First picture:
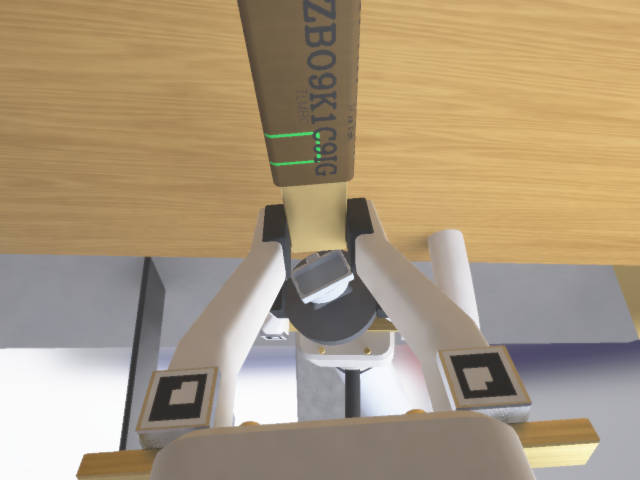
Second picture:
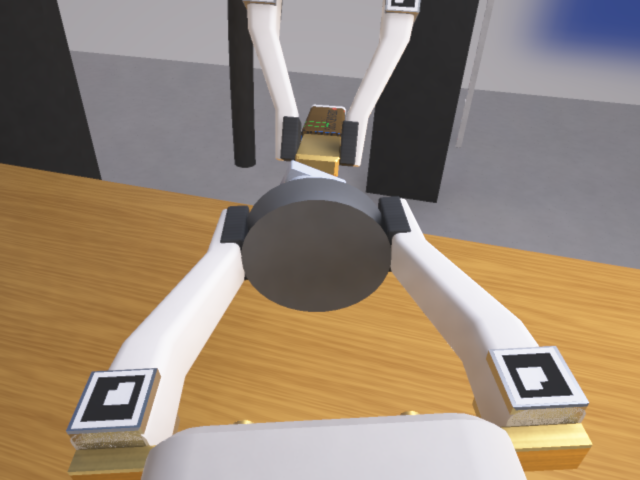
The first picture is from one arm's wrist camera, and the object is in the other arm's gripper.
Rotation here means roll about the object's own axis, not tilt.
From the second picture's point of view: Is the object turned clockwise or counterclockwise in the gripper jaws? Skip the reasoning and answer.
Clockwise

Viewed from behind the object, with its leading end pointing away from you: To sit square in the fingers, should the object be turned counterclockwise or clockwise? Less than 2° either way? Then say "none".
Counterclockwise
